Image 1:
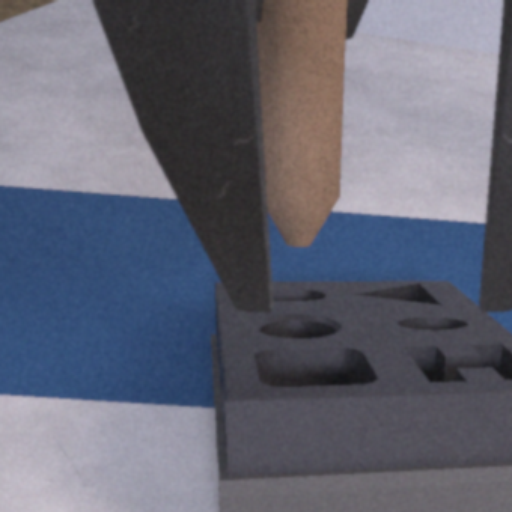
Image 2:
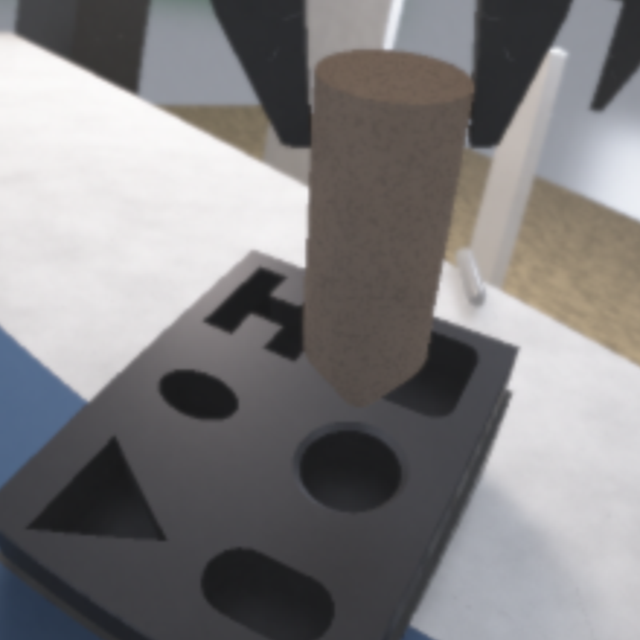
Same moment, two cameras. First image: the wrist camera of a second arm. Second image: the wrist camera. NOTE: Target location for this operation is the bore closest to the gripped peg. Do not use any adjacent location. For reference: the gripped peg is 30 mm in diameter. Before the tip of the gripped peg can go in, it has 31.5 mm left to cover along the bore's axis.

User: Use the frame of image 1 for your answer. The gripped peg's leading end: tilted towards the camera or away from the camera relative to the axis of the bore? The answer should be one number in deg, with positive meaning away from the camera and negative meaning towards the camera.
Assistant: +1

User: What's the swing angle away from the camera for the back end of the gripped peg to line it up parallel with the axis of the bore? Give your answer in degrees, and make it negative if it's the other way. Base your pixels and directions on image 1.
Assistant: +1

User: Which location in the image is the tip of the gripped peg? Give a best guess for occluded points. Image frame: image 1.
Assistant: (298, 244)

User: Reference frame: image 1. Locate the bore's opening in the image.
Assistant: (298, 325)

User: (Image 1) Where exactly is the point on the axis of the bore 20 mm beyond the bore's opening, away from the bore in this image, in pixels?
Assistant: (298, 274)

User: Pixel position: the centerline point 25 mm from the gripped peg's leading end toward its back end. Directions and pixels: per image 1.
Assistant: (299, 174)

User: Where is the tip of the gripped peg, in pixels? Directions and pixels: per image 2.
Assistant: (359, 394)

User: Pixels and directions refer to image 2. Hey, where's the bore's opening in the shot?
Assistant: (351, 465)

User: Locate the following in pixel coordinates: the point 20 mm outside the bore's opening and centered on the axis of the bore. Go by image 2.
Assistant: (355, 422)

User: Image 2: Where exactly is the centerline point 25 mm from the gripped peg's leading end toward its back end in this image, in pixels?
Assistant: (367, 321)

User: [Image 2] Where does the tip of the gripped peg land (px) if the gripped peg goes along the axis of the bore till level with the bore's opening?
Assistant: (351, 465)

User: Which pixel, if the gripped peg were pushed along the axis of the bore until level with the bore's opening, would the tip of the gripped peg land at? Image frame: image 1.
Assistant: (298, 325)
